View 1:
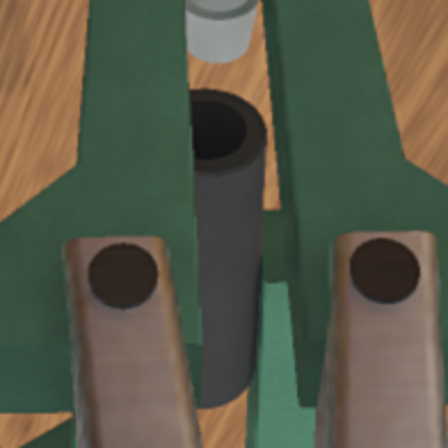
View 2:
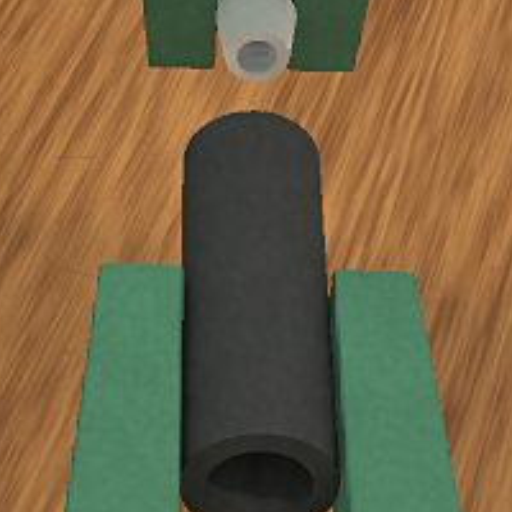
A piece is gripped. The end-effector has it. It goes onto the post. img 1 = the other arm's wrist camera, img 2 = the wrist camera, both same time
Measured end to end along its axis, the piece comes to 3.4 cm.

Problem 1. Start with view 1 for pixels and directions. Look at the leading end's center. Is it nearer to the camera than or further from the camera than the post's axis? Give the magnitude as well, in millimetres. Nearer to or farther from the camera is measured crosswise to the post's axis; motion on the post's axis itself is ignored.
1.2 mm further
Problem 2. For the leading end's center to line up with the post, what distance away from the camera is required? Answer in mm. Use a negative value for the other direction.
-1.2
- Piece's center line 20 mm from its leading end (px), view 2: (255, 338)
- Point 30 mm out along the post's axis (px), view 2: (265, 307)
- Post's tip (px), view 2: (257, 57)
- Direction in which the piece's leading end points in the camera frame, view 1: [-0.01, -0.80, -0.60]
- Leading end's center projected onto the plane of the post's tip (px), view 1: (208, 30)
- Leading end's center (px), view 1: (205, 129)
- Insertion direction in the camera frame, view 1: [-0.01, -0.80, -0.60]
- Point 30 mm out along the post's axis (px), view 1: (210, 269)
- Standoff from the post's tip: 12.1 mm
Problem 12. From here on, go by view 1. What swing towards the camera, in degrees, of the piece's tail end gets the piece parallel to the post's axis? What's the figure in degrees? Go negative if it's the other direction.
0
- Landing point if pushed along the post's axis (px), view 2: (248, 68)
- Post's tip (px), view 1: (216, 40)
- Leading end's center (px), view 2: (251, 161)
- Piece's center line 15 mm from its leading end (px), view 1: (203, 239)
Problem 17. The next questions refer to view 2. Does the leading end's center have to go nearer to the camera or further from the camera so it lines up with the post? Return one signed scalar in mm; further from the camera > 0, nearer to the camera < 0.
-1.2
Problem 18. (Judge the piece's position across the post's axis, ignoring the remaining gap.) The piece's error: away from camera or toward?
Away from the camera.
